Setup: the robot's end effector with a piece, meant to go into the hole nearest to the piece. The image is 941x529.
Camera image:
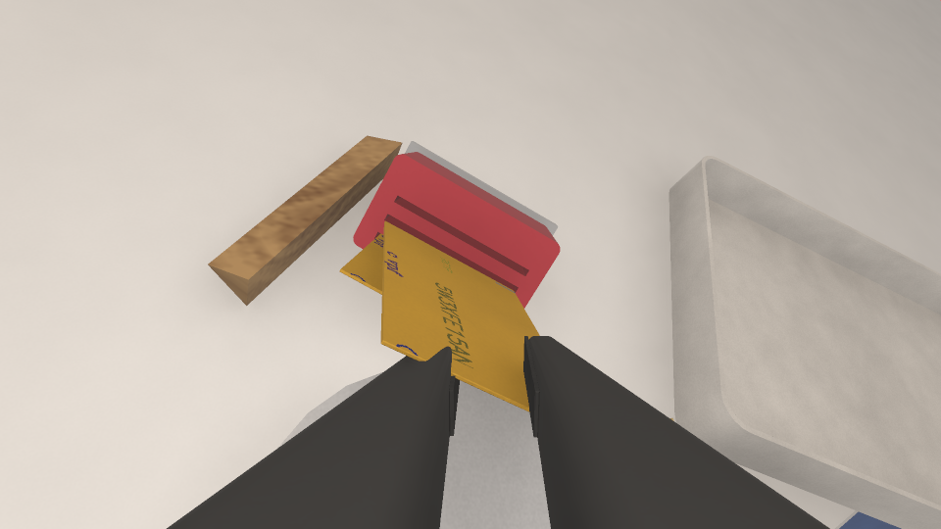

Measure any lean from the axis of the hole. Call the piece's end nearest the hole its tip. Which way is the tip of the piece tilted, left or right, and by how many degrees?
Left, 10 degrees
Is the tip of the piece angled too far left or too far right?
Too far left
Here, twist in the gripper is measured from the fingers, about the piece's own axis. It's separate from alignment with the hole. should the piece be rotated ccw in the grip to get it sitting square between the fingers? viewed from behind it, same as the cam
yes
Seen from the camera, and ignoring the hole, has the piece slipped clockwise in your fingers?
Yes
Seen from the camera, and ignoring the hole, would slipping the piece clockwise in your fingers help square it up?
No
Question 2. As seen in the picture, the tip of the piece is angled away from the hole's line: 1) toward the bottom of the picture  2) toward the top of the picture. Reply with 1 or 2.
2
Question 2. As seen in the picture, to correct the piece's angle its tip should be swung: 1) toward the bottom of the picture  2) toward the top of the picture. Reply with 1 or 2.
1
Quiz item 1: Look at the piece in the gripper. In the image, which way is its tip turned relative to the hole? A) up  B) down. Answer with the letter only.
A
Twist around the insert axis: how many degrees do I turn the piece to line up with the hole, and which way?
2°, counterclockwise
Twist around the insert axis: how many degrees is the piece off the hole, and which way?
2°, clockwise
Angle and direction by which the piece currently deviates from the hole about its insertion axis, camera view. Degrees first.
2° clockwise
